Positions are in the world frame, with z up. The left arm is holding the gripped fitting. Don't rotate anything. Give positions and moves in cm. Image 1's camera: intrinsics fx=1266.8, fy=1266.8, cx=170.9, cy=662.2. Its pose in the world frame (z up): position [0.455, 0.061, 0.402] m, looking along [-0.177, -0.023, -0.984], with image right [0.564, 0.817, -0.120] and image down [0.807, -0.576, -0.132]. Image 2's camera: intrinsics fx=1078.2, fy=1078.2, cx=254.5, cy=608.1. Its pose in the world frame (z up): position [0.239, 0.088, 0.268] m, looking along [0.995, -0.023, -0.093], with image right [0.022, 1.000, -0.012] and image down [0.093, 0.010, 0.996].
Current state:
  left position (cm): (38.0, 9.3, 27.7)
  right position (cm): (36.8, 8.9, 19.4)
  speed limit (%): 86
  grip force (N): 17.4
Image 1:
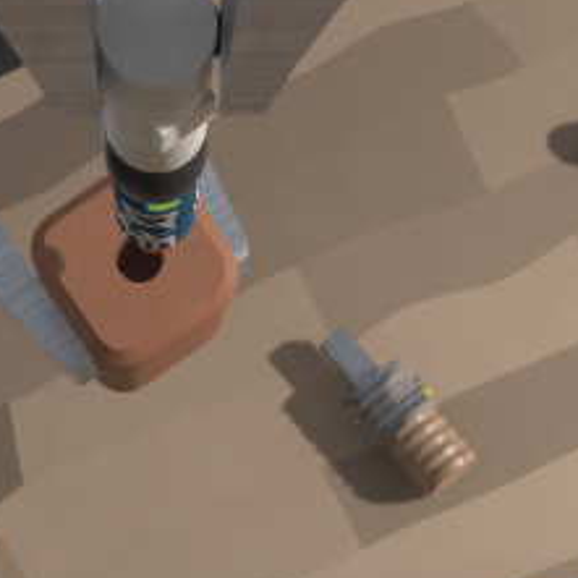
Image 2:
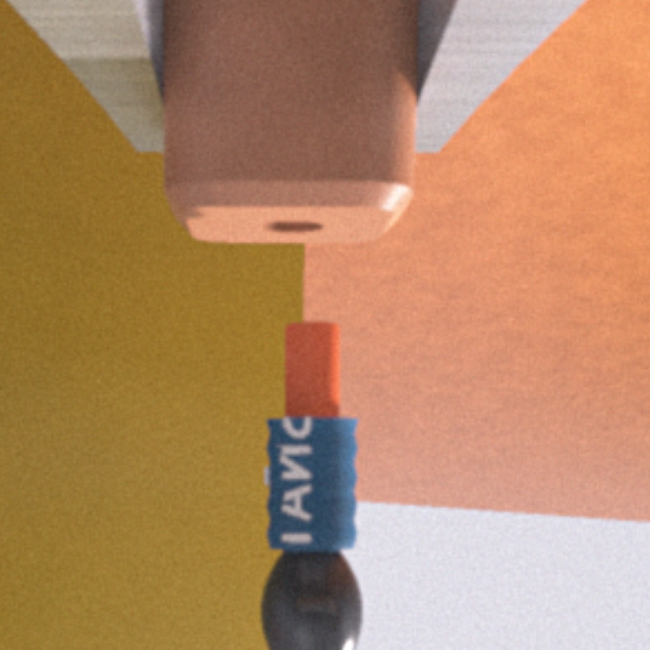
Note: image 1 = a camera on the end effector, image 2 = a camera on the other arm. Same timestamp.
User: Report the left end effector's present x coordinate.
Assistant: 38.0

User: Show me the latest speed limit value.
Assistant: 86%
